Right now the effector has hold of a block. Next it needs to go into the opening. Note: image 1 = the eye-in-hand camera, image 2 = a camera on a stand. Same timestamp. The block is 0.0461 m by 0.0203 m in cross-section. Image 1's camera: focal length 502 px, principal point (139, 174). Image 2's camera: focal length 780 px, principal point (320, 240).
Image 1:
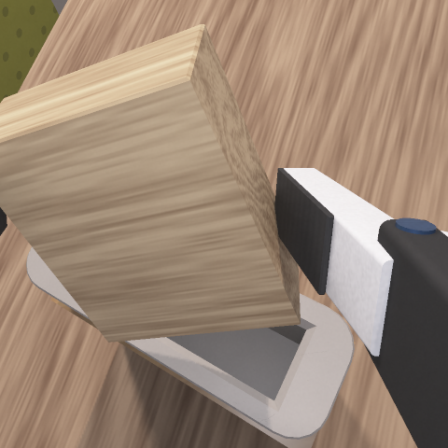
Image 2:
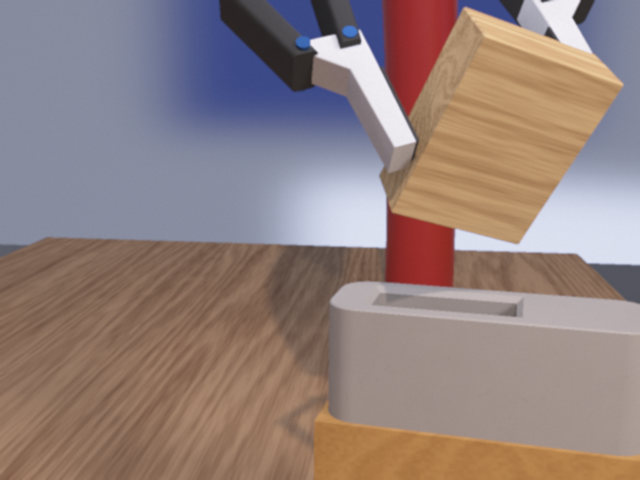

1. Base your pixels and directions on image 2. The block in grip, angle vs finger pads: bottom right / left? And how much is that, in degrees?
Left, 26 degrees
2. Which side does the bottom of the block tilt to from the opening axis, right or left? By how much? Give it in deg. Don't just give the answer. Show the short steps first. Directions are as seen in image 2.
Bottom at (448, 211)
50 mm back along its center line: (526, 76)
If it were straight, that would be at (454, 53)
The difference has a component of 70.3 px right
At about 3.39 px/mm, that's 70.3 / 3.39 = 20.7 mm
Its rear end leans asin(20.7 / 50) = 24° that way, so its bottom points left
Answer: Left, 24 degrees
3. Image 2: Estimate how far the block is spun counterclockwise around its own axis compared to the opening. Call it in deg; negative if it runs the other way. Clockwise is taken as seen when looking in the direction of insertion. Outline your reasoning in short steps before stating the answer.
Across its bottom, its midline runs from (385, 194) to (506, 226)
Matched to the opening, that would run from (386, 178) to (510, 244)
So it's rolled about 28° counterclockwise
Answer: 28
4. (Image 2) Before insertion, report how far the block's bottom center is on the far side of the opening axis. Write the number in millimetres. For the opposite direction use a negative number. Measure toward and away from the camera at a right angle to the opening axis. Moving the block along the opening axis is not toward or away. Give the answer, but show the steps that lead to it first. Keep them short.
Bottom at (448, 211), opening at (444, 300)
Gap along the axis ≈ 30.0 mm
Pushed straight in, it lands at (444, 300)
Its miss has a component of 0.2 px towards the camera
Scale that way ≈ 0.81 px/mm
Offset = 0.2 / 0.81 = 0.2 mm
Answer: -0.2
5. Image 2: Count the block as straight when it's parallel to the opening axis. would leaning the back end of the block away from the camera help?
yes
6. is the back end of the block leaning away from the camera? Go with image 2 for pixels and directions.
no
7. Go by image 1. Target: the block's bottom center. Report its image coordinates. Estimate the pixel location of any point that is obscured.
(202, 298)
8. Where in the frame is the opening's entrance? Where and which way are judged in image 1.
(213, 321)
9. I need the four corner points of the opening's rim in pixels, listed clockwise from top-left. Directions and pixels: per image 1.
(162, 254), (306, 328), (274, 400), (128, 314)
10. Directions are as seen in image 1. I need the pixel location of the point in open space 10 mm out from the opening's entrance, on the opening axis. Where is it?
(210, 315)
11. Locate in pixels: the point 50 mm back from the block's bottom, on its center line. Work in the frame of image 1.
(104, 133)
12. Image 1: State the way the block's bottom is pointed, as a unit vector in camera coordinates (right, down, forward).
[0.43, 0.75, 0.50]
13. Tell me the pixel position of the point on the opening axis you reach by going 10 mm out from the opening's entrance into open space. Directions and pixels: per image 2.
(445, 271)
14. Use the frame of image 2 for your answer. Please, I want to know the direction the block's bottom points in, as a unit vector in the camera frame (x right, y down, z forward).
[-0.37, 0.77, 0.53]
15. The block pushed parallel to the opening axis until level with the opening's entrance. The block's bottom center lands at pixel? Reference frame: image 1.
(214, 320)
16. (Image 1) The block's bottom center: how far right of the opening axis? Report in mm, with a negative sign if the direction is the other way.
0.1
